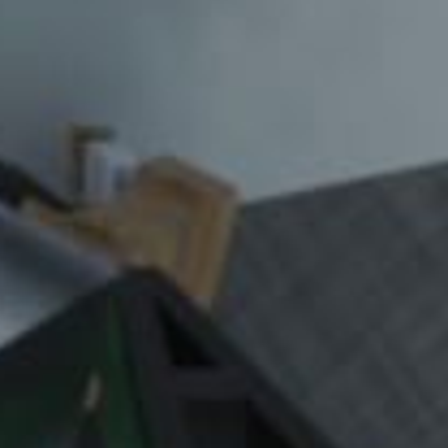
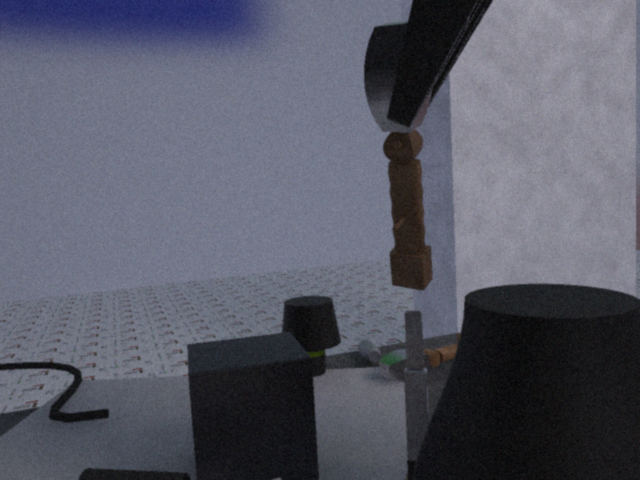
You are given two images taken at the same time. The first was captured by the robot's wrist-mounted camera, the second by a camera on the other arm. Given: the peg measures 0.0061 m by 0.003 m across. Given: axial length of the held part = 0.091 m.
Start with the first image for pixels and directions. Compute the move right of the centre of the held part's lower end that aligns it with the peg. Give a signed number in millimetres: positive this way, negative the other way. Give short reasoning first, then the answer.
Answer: Leading end at (186, 227), peg at (143, 215)
Gap along the axis ≈ 9.9 mm
Pushed straight on, it lands at (173, 216)
Its miss has a component of 30.7 px right
Scale that way ≈ 7.97 px/mm
Offset = 30.7 / 7.97 = 3.9 mm
Final answer: -3.9

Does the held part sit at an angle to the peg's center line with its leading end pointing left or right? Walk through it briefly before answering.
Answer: Leading end at (186, 227)
50 mm back along its center line: (68, 299)
If it were straight, that would be at (286, 317)
The difference has a component of 211.2 px left
At about 12.15 px/mm, that's 211.2 / 12.15 = 17.4 mm
Its back end leans asin(17.4 / 50) = 20° that way, so its leading end points right
Final answer: Right

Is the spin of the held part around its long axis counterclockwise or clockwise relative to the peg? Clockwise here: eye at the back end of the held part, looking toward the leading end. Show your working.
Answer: Across its leading end, its midline runs from (148, 208) to (226, 247)
Matched to the peg, that would run from (146, 222) to (227, 232)
So it's rolled about 18° clockwise
Final answer: Clockwise

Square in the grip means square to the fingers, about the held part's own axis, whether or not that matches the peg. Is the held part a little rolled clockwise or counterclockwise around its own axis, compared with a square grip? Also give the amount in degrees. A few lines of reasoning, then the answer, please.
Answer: Across its leading end, its midline runs from (148, 208) to (226, 247)
Square in the fingers, that would run from (146, 225) to (227, 229)
So it's rolled about 22° clockwise
Final answer: 22° clockwise

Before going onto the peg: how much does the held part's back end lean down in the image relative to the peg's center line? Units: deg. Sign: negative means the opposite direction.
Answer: -1

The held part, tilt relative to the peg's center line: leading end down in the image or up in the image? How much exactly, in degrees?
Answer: 1° down
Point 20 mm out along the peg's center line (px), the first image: (166, 240)
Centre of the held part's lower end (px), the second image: (412, 282)
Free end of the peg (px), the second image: (413, 310)
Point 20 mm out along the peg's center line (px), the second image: (410, 256)
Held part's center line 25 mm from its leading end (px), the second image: (408, 221)
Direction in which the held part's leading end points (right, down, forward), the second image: [0.14, 0.90, 0.42]
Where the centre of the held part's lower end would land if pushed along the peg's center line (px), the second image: (413, 308)

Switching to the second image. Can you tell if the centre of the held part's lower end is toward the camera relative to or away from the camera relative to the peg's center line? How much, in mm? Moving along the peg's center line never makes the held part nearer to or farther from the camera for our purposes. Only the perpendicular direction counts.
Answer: 3.9 mm away

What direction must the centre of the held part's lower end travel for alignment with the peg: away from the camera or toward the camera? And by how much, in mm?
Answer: 3.9 mm toward
